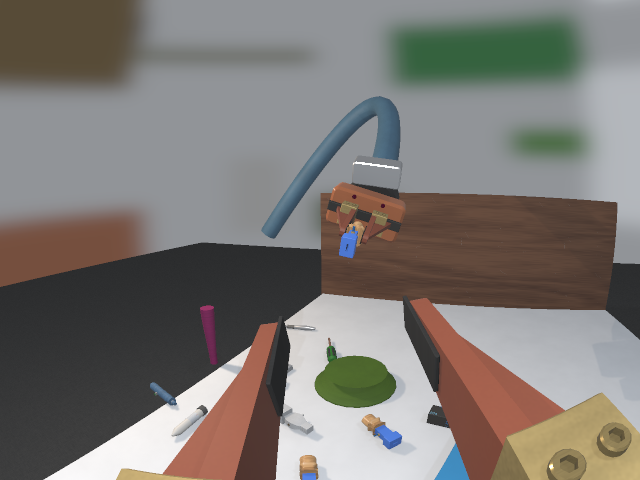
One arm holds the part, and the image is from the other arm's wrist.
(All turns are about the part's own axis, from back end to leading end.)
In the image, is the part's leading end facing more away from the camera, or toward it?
toward
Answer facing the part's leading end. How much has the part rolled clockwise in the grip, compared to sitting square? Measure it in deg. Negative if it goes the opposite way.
-7
